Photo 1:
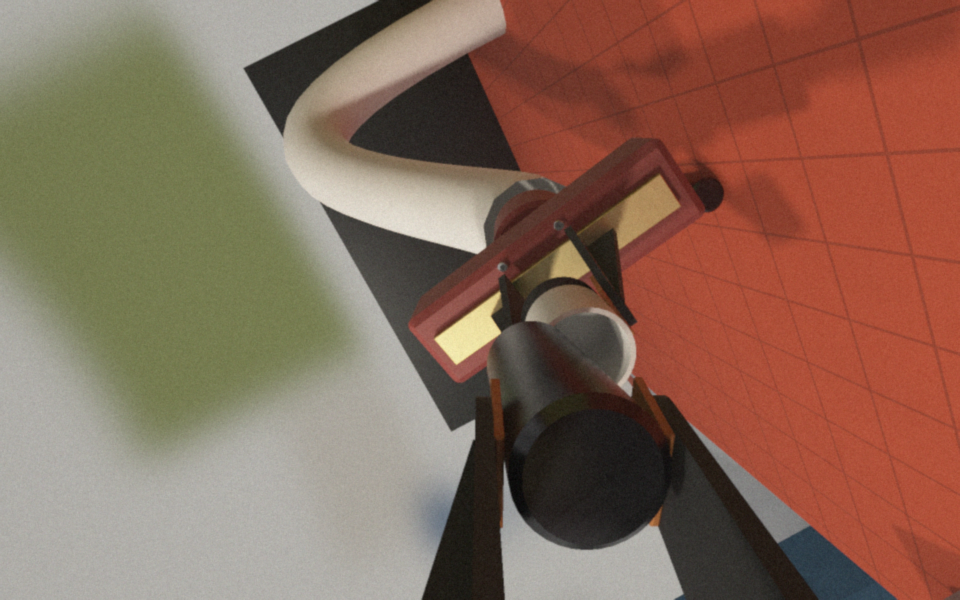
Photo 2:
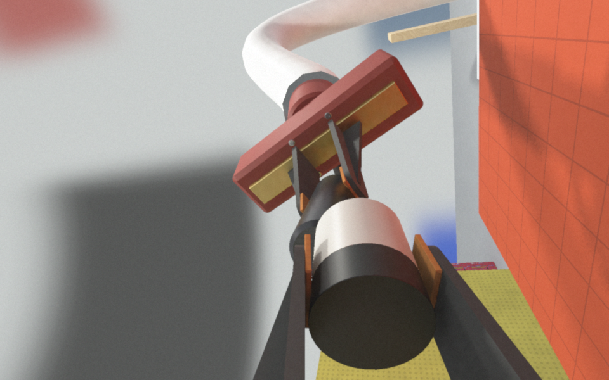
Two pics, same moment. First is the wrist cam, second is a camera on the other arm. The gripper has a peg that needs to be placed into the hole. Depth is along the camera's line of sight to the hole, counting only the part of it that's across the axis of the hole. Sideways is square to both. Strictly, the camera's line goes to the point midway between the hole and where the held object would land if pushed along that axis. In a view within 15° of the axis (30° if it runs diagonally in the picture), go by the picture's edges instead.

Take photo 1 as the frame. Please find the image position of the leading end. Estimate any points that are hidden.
(530, 363)

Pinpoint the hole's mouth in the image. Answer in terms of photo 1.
(585, 356)

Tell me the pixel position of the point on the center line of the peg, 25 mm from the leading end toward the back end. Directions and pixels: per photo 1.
(543, 387)

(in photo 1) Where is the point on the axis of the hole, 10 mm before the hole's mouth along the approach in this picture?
(592, 369)

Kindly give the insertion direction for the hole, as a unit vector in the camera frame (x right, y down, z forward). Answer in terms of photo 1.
[-0.02, -0.26, 0.96]

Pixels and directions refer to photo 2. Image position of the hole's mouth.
(358, 236)

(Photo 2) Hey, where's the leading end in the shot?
(320, 252)

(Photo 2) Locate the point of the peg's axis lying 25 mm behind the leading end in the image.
(327, 226)

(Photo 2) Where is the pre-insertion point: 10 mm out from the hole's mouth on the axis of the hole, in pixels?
(356, 223)

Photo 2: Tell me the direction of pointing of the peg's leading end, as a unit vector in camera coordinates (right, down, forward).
[-0.18, 0.29, -0.94]

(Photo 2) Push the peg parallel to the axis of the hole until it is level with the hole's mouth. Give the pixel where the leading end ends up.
(319, 259)

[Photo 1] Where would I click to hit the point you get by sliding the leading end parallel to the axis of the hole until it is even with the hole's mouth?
(528, 357)

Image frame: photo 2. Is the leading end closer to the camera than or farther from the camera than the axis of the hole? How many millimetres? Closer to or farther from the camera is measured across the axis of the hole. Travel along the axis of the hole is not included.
9.6 mm farther

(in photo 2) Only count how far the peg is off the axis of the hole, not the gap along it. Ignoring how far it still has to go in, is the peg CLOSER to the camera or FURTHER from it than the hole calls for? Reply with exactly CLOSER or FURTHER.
FURTHER

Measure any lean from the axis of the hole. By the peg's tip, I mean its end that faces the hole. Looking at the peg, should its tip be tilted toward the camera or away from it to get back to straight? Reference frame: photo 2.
away

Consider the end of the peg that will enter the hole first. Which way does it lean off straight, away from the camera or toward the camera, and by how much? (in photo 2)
Toward the camera, 6.9°

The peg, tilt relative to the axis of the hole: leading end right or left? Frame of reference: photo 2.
left

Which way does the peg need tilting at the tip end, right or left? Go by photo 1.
Right

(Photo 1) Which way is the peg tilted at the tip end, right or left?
Left
